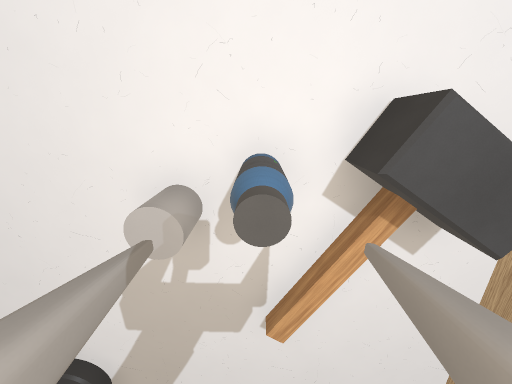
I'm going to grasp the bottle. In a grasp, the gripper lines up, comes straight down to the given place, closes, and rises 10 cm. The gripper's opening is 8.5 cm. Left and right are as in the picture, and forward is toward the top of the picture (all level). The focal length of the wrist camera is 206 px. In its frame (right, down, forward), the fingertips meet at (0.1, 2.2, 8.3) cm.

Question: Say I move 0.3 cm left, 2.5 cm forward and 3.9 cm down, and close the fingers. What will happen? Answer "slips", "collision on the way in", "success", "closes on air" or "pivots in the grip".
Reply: closes on air

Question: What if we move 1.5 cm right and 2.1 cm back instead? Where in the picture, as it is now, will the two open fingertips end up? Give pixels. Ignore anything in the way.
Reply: (195, 287) and (392, 290)

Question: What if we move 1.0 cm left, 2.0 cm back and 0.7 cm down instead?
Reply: (146, 272) and (328, 275)

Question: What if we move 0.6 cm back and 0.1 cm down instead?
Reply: (156, 255) and (360, 259)

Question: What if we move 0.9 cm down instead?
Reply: (162, 233) and (354, 236)
